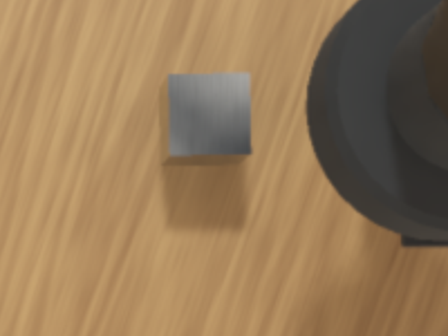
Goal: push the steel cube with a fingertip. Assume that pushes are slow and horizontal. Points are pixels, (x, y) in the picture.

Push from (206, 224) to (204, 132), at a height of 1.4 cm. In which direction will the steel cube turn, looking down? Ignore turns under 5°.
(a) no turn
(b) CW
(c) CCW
a
